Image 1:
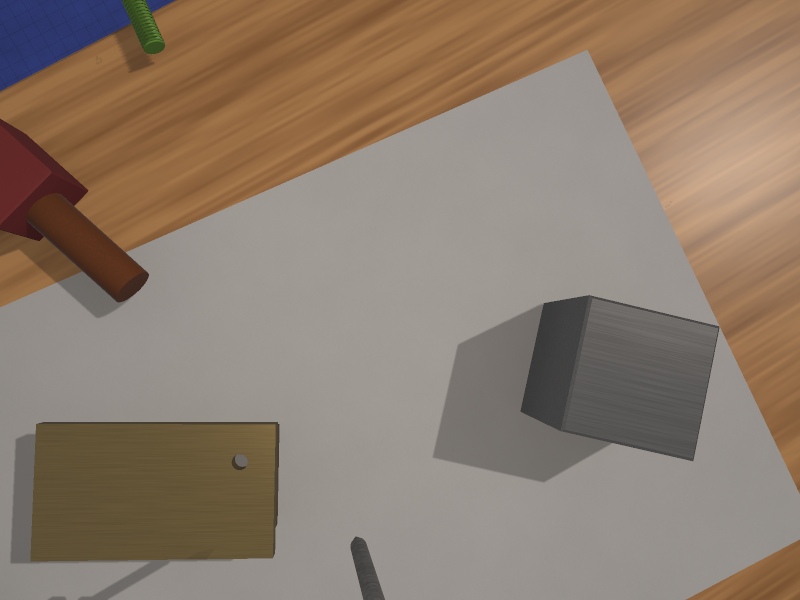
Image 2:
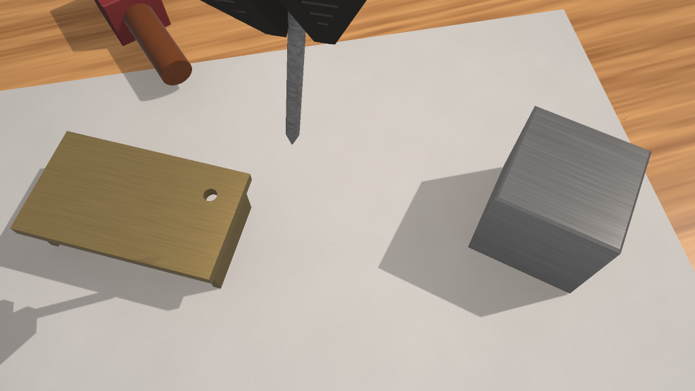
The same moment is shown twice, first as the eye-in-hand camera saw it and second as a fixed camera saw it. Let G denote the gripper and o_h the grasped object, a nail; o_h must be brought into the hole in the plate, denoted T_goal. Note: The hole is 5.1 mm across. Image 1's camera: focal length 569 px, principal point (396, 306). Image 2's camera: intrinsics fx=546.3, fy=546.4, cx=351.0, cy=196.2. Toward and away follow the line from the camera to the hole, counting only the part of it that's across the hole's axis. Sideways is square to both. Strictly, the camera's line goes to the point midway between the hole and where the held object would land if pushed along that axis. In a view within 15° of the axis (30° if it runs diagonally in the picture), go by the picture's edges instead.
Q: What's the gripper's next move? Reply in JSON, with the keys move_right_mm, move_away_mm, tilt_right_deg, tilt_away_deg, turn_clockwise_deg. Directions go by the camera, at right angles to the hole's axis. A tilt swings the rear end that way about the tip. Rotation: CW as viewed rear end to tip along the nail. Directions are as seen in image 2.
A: {"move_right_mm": -28.4, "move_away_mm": 25.5, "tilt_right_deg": -5, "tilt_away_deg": 3, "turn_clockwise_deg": 0}
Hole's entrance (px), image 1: (239, 462)
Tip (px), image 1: (356, 537)
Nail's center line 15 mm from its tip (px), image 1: (363, 563)
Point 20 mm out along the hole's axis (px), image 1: (224, 477)
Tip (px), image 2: (292, 143)
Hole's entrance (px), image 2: (210, 194)
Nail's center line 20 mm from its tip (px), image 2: (294, 99)
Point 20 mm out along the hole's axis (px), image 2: (196, 167)
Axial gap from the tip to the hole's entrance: 57.2 mm
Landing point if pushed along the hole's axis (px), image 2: (306, 229)
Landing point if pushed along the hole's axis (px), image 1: (357, 475)
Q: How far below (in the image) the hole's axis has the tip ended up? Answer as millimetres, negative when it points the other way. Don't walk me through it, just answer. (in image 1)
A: +4.6
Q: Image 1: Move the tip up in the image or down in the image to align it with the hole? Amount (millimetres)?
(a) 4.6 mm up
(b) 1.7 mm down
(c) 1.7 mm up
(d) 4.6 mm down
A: a
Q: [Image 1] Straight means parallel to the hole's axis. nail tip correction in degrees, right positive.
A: 6.4
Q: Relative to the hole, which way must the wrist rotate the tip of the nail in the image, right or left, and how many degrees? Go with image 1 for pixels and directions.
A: Right, 6.4 degrees
